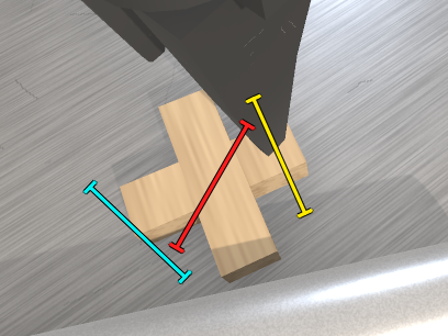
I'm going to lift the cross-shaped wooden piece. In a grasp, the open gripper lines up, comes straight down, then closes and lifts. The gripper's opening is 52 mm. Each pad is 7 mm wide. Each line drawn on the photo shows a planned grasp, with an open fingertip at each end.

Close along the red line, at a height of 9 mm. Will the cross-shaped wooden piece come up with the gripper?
Yes
